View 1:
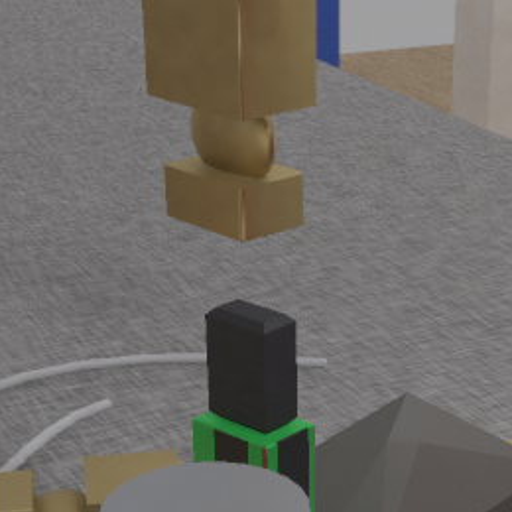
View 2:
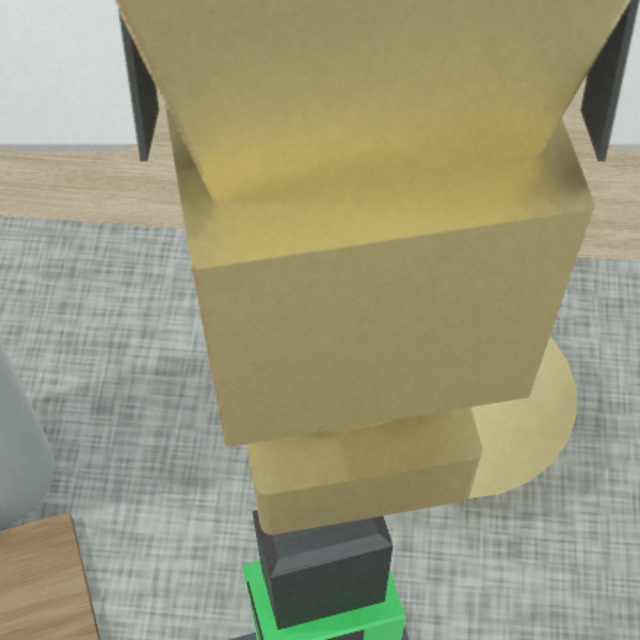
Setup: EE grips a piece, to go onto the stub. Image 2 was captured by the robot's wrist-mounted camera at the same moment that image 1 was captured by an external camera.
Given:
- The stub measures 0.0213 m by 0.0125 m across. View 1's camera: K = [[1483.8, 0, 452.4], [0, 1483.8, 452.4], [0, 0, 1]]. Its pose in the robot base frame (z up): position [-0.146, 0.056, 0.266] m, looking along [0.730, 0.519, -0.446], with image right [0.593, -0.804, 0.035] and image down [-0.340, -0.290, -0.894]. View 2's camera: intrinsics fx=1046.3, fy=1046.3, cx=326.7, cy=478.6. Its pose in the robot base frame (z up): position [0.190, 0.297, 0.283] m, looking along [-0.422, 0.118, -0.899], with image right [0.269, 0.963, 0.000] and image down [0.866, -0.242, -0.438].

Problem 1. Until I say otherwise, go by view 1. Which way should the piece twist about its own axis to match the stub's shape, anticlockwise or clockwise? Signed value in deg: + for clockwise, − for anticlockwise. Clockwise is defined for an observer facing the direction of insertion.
-5
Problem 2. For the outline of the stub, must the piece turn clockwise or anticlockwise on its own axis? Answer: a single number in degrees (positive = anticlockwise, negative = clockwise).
5
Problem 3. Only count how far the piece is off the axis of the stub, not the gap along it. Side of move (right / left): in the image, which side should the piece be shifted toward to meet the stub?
Right
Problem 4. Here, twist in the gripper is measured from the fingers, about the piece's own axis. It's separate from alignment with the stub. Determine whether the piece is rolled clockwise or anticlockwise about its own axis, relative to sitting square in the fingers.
Anticlockwise
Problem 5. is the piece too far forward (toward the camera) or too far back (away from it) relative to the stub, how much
too far back, 3 mm
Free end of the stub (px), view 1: [250, 310]
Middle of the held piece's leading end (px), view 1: [235, 220]
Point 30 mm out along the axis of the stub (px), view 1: [247, 201]
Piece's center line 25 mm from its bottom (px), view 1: [232, 124]
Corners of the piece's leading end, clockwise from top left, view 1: [164, 215], [228, 198], [306, 224], [242, 243]
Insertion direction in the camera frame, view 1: [-0.04, 0.89, 0.45]
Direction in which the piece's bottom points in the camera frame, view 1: [-0.04, 0.89, 0.45]
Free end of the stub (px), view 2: [322, 523]
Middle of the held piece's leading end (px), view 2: [353, 452]
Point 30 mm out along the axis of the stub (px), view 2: [321, 439]
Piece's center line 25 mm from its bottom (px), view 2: [357, 361]
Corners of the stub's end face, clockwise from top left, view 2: [265, 514], [364, 489], [379, 533], [278, 559]
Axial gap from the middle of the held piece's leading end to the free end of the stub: 24 mm
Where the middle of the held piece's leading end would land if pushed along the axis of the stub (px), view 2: [350, 517]
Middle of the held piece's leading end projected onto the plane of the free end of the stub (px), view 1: [237, 306]
